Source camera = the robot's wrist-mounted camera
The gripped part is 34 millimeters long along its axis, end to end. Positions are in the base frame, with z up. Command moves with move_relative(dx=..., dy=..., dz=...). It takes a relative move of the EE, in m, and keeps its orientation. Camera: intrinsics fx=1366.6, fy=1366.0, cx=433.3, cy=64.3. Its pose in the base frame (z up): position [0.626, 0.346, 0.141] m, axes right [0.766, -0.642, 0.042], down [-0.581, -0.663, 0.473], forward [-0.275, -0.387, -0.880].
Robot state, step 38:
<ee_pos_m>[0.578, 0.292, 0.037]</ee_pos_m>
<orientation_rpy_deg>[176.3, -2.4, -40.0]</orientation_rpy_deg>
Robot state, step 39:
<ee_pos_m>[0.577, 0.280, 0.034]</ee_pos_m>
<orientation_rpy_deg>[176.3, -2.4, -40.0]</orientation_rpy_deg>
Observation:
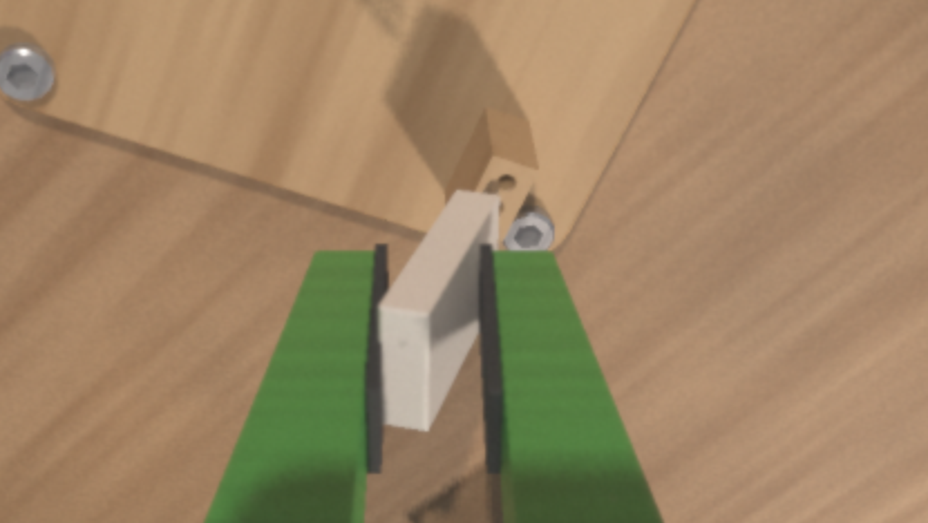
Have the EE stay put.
move_relative(dx=0.000, dy=0.000, dz=0.000)
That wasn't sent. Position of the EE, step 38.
[0.578, 0.292, 0.037]
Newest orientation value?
[176.3, -2.4, -40.0]
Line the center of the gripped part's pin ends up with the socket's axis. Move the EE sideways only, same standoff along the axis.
move_relative(dx=-0.001, dy=-0.001, dz=0.000)
